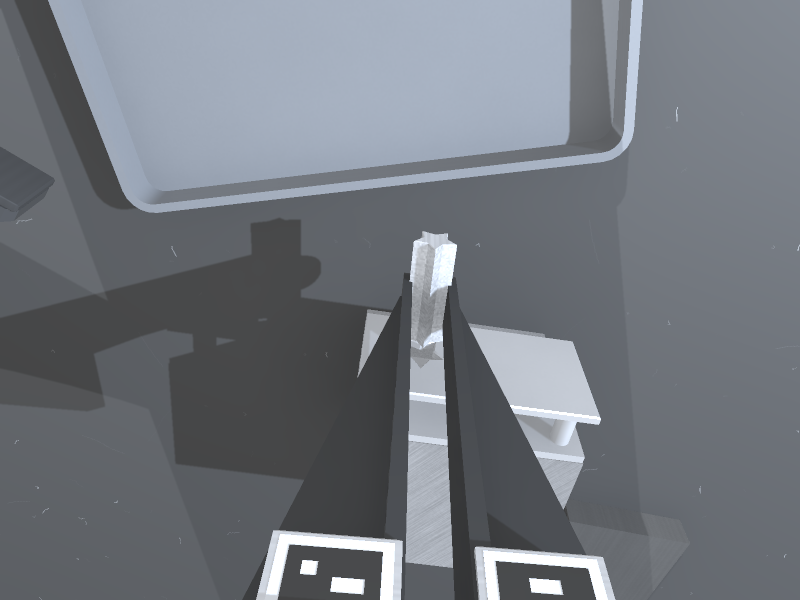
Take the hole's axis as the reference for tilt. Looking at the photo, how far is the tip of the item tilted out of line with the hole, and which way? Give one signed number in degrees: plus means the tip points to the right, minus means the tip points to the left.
3.5°
